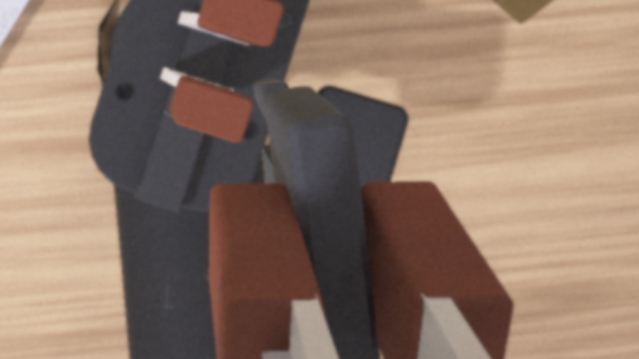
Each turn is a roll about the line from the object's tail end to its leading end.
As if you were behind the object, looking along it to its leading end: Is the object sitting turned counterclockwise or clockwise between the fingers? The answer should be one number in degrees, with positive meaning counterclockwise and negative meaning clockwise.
7.4

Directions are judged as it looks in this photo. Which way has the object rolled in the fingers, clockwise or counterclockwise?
counterclockwise

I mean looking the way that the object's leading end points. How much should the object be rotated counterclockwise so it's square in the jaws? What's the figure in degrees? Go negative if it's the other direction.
-7.4

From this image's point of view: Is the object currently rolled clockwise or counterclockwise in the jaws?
counterclockwise
